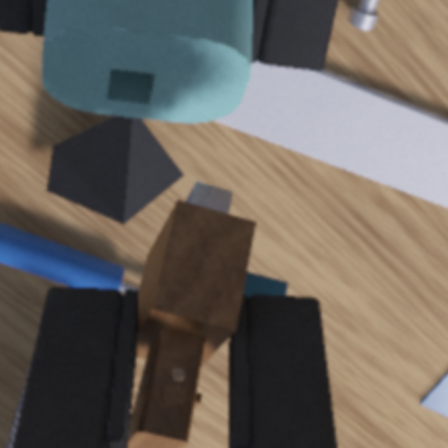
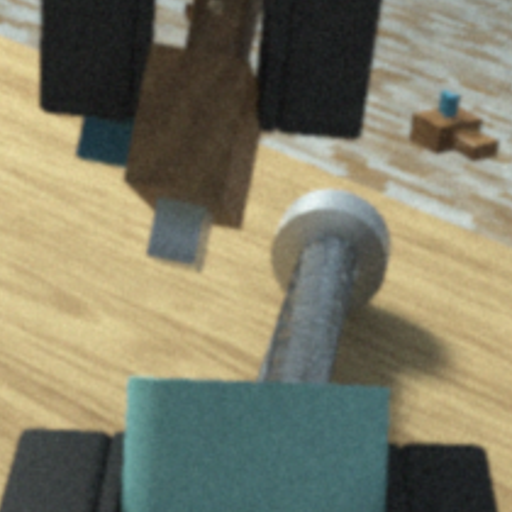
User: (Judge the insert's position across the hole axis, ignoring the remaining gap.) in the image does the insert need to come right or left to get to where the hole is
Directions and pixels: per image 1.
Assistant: left
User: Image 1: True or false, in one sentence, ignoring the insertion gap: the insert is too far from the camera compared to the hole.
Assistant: True, it is too far from the camera.
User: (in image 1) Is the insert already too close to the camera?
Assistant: No
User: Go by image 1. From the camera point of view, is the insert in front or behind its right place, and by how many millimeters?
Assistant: Behind, 5.4 mm
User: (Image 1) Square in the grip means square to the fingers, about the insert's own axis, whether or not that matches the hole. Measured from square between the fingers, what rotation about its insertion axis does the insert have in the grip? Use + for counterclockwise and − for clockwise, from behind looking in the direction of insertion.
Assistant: -11°
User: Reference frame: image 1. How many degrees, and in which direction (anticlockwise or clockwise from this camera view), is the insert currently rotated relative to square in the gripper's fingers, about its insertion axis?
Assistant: 11°, clockwise
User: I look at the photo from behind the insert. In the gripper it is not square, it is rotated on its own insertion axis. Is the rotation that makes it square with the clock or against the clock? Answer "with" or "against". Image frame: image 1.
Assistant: against
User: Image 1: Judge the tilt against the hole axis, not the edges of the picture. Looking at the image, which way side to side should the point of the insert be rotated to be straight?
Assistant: Left
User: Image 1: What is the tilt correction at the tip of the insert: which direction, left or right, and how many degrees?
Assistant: Left, 9°
